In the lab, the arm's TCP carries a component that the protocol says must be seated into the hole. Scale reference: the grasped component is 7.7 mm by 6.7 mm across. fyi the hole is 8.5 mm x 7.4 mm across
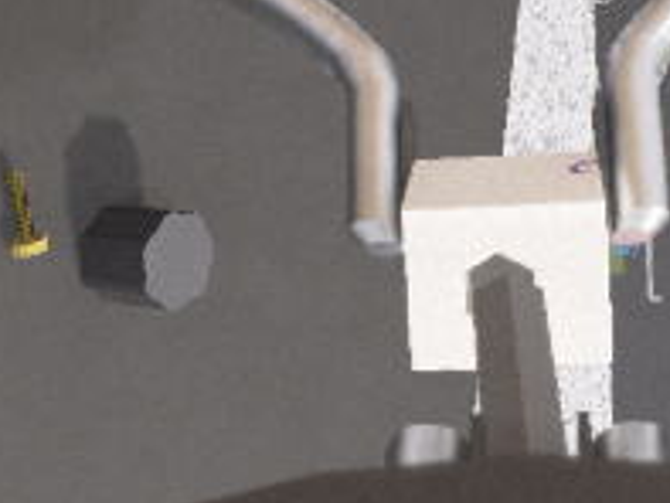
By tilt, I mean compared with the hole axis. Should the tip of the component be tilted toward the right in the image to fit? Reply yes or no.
yes
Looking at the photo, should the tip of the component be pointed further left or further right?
It should be pointed further right.
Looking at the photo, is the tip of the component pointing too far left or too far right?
It's pointing too far left.
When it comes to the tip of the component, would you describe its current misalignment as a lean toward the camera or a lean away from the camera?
Toward
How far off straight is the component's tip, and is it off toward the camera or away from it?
13°, toward the camera
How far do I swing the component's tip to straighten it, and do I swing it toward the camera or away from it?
13°, away from the camera
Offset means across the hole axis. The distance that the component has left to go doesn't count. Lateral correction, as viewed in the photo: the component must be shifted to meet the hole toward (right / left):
Left
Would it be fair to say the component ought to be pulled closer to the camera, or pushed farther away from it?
pushed
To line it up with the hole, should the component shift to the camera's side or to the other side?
the other side
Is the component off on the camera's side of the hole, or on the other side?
the camera's side
